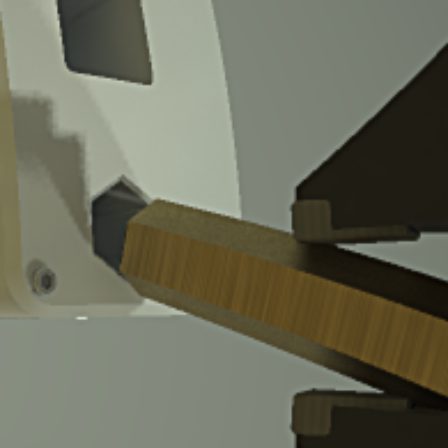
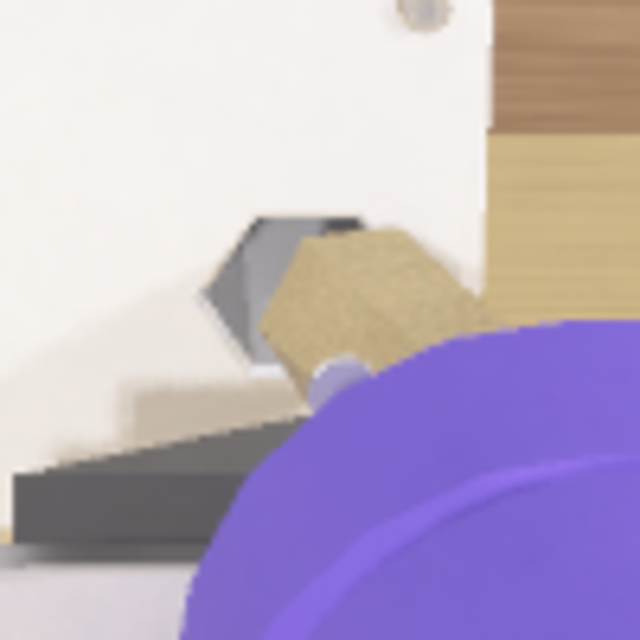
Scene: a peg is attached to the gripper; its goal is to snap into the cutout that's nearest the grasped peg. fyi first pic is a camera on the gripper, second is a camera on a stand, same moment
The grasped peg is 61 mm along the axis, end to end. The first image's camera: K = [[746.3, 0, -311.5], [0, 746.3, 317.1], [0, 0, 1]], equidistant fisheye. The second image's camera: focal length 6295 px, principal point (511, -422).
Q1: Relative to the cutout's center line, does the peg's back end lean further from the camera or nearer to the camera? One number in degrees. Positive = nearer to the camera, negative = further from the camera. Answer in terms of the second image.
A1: +11
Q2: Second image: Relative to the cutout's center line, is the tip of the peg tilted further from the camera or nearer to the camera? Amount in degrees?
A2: 11° further
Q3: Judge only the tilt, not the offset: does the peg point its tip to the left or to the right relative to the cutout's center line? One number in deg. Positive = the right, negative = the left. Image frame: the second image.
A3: -18
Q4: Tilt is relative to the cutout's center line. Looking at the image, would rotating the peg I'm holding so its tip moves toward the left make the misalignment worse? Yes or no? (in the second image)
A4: Yes
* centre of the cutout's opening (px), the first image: (126, 228)
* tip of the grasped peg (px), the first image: (145, 246)
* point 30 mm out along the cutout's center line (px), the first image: (263, 206)
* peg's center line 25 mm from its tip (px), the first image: (276, 288)
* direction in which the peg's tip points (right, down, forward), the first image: [-0.34, -0.29, 0.90]
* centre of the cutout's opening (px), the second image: (305, 296)
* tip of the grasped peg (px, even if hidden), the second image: (348, 310)
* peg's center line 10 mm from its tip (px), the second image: (393, 353)
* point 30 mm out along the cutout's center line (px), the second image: (326, 519)
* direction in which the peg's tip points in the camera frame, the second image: [-0.38, -0.23, 0.90]
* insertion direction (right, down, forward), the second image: [-0.08, -0.46, 0.89]
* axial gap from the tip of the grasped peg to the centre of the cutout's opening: 3.4 mm
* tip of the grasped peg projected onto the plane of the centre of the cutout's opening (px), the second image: (345, 286)
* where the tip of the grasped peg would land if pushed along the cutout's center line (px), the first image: (131, 248)
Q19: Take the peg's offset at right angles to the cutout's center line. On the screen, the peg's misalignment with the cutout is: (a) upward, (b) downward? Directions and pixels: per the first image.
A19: (b) downward
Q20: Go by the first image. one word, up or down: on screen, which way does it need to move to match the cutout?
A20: up
